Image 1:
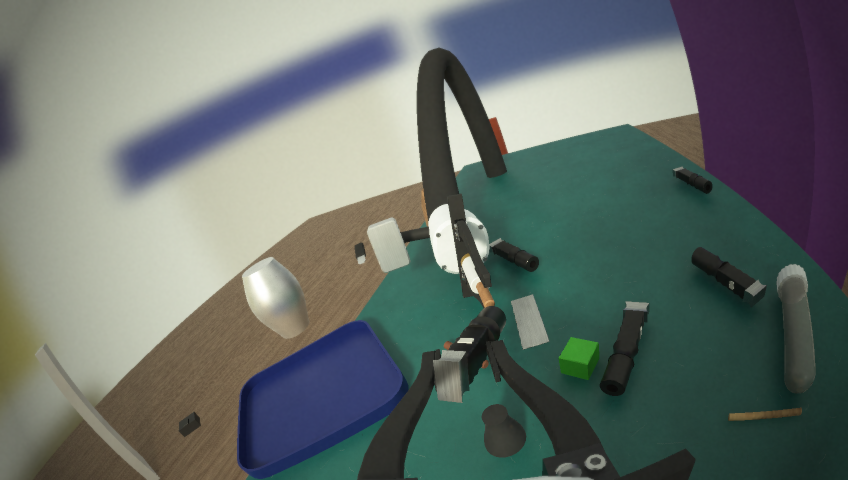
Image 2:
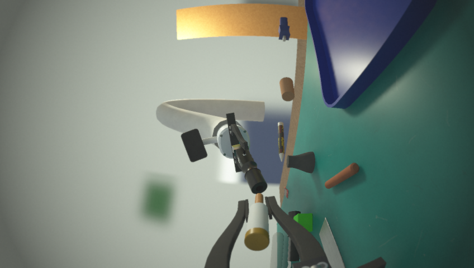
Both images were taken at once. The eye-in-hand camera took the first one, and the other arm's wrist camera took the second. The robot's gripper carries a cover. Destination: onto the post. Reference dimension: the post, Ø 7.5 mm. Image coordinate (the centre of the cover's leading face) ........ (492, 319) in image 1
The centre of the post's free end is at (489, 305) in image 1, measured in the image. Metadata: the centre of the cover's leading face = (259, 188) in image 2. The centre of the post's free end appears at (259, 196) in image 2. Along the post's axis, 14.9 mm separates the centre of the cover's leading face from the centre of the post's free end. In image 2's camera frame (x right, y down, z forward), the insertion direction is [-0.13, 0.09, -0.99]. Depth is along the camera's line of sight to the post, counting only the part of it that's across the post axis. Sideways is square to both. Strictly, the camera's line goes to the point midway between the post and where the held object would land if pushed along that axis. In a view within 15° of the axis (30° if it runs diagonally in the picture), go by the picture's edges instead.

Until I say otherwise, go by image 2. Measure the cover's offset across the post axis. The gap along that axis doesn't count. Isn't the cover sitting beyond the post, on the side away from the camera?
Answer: No

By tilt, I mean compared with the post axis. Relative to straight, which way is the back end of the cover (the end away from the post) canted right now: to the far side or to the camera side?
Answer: Camera side

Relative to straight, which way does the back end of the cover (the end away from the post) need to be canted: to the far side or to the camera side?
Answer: Far side

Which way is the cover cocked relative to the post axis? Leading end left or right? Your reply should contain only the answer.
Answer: right

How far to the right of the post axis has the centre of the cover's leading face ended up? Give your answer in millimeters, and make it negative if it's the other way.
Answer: 0
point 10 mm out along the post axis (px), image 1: (493, 313)
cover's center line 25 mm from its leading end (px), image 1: (482, 334)
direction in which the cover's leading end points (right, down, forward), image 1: [0.41, -0.11, 0.90]
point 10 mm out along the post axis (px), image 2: (259, 192)
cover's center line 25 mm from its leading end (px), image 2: (251, 172)
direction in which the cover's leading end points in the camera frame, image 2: [0.25, 0.47, -0.85]
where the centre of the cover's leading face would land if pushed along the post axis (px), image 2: (259, 194)
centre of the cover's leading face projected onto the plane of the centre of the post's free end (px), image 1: (486, 306)

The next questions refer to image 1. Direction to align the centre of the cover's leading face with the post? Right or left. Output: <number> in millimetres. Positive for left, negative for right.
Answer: -2
